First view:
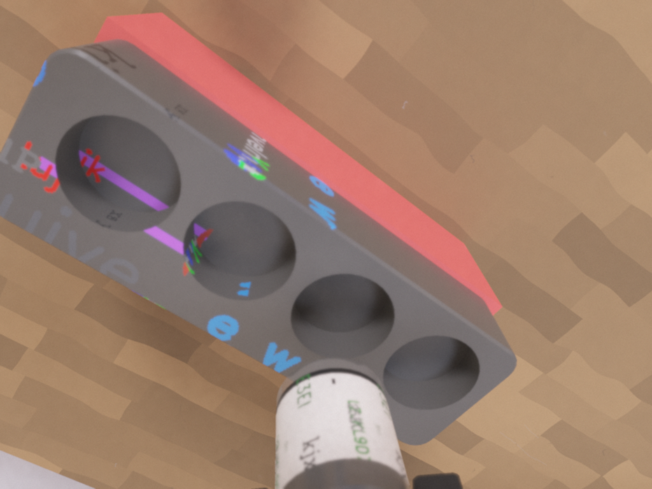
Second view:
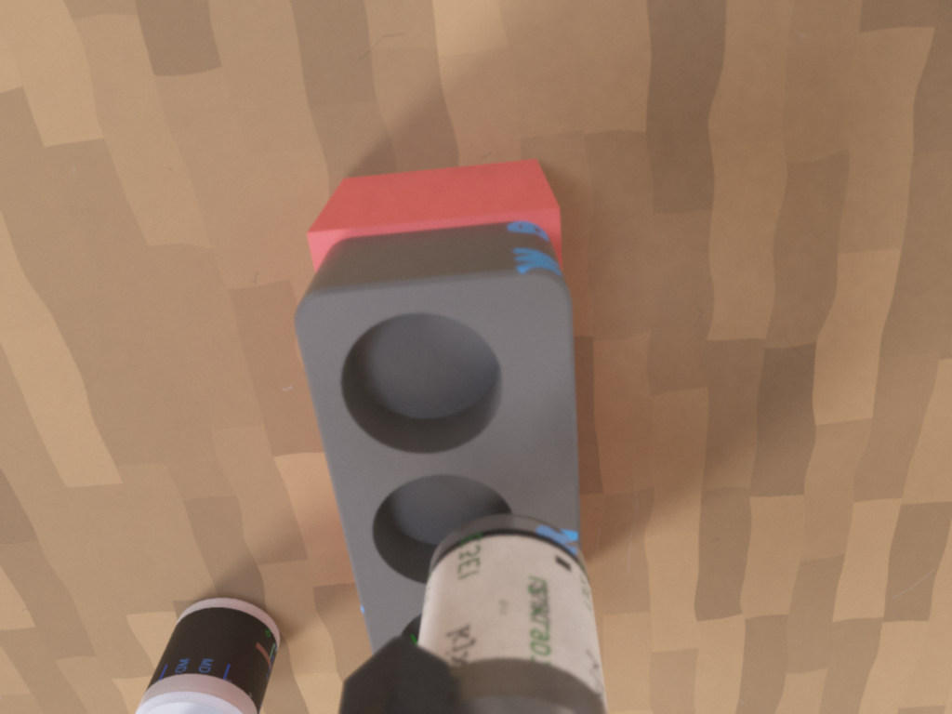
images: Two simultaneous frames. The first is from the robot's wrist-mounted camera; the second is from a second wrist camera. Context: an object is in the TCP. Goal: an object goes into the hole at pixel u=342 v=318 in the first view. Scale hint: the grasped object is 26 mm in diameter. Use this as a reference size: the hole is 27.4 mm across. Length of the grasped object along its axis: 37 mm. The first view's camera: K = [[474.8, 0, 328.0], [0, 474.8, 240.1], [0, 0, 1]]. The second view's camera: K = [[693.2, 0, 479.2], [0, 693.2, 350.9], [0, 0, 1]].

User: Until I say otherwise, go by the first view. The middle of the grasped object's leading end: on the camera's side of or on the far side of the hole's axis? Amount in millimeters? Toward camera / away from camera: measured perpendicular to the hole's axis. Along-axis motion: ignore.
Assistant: Far side, 11.5 mm
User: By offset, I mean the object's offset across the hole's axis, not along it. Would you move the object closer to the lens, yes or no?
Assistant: Yes
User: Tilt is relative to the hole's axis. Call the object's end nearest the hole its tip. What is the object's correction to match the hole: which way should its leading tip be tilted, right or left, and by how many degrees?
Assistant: Right, 4 degrees
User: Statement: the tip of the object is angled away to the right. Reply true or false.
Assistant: false
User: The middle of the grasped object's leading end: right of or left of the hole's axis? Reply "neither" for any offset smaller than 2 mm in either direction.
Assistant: Left
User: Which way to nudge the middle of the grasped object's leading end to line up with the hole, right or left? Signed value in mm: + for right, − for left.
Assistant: +4.4
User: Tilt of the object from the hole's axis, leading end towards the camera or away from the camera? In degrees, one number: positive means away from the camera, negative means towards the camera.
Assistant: +1
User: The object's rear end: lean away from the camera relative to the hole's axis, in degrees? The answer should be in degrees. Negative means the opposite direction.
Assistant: -1
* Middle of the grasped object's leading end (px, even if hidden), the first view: (329, 394)
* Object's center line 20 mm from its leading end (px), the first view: (338, 464)
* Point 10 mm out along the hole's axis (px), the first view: (344, 342)
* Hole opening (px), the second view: (444, 533)
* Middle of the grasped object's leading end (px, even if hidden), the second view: (508, 569)
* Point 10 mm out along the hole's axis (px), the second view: (443, 571)
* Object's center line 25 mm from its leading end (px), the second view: (508, 700)
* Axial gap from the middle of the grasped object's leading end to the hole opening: 15.1 mm
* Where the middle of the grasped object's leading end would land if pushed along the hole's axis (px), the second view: (503, 510)
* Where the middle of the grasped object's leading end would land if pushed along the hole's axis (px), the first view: (328, 353)
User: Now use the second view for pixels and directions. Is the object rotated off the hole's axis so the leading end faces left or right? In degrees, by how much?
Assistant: Right, 3°
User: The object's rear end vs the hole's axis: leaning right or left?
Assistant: Left
